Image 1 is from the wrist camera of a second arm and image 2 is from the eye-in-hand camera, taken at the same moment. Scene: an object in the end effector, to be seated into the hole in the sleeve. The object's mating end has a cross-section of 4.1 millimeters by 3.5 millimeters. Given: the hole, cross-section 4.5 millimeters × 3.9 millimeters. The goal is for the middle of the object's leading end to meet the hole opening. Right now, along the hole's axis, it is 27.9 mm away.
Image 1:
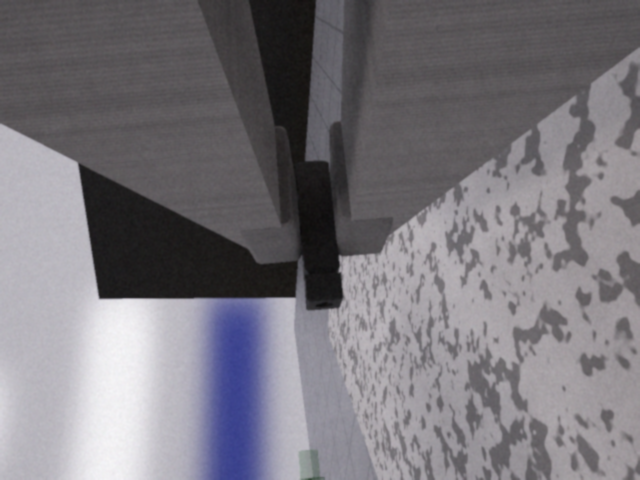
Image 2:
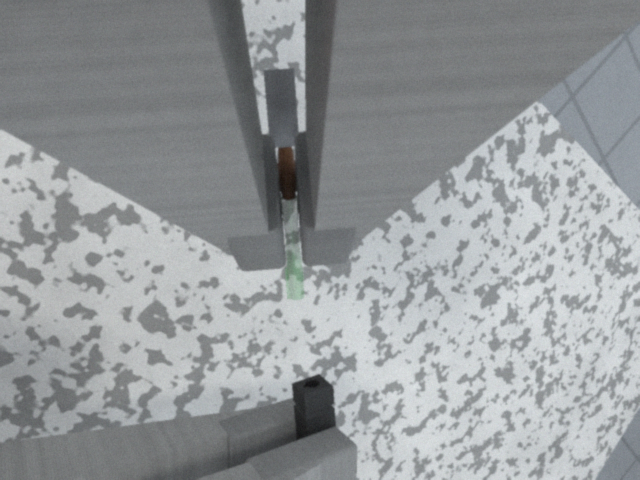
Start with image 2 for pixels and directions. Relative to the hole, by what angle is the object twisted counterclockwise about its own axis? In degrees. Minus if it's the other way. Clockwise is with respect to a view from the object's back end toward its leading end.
-25

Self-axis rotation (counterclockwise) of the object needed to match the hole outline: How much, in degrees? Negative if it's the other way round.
+25

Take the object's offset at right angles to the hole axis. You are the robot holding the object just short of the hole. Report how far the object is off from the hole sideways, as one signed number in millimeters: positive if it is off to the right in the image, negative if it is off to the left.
-2.2 mm

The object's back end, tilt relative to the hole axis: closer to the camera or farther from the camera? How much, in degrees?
0°

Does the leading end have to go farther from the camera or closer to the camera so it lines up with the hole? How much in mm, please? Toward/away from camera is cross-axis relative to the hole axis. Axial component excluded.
7.6 mm farther

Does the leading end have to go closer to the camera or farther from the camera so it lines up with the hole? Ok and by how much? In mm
7.6 mm farther
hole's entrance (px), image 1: [324, 305]
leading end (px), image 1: [307, 450]
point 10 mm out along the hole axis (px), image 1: [329, 352]
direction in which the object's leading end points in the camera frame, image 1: [-0.09, -0.92, 0.37]
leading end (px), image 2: [297, 297]
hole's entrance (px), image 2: [312, 383]
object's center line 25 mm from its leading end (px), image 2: [288, 194]
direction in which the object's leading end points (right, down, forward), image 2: [0.06, 0.97, 0.25]
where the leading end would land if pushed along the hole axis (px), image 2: [305, 400]
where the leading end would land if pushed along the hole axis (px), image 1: [296, 301]
